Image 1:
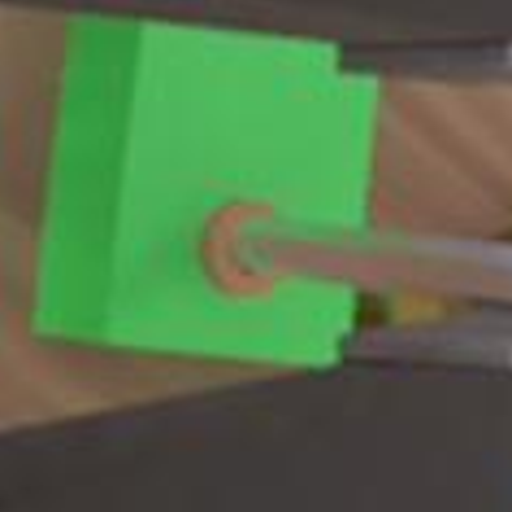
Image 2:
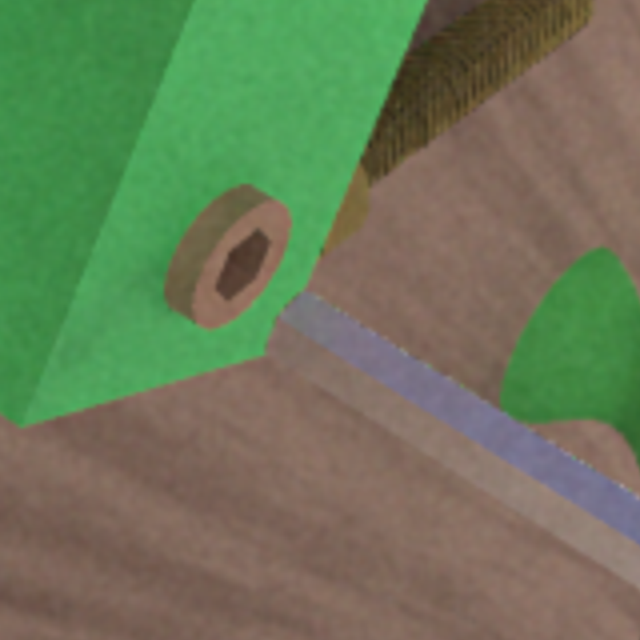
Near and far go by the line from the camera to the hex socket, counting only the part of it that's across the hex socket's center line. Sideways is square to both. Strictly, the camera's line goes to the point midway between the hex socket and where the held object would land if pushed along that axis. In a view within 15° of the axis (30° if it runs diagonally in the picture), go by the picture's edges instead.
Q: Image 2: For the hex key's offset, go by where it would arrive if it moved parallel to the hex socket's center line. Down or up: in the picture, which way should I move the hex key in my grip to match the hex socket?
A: up
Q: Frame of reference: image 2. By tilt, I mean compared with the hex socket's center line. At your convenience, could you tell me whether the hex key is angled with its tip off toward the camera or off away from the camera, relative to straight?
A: Toward
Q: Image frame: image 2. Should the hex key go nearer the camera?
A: No
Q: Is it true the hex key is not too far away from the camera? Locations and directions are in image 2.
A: Yes
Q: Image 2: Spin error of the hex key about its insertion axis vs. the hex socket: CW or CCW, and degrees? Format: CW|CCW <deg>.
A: CCW 9
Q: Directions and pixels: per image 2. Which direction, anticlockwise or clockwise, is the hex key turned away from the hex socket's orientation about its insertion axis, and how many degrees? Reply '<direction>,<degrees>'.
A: anticlockwise,9
